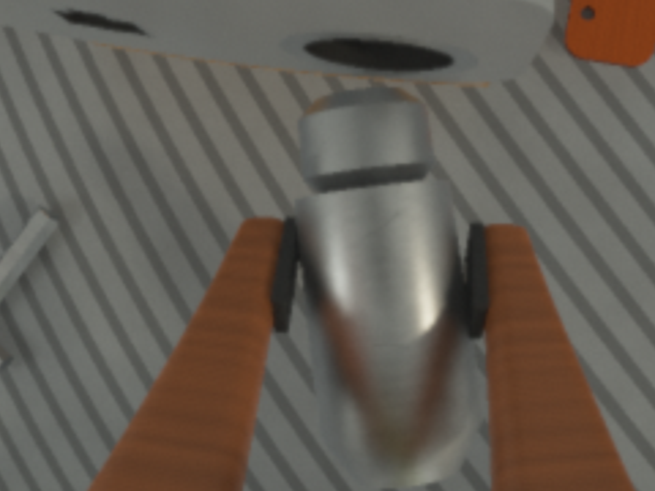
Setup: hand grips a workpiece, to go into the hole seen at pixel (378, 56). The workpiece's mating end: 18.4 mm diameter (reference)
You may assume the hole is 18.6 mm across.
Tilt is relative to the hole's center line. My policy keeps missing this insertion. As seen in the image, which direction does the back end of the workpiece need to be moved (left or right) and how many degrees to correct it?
Left, 13.3 degrees

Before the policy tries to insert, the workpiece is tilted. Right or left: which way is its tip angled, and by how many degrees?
Left, 13.3 degrees

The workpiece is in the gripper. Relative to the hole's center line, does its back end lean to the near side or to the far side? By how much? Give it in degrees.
2.0° to the near side

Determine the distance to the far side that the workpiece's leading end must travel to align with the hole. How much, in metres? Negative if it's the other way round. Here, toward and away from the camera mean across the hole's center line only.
-0.0180
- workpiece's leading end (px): (359, 97)
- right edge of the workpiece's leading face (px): (404, 91)
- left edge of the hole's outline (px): (303, 48)
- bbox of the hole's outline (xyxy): [303, 38, 454, 71]
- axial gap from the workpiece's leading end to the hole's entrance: 0.0026 m
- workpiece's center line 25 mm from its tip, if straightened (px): (338, 268)
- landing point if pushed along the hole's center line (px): (361, 79)
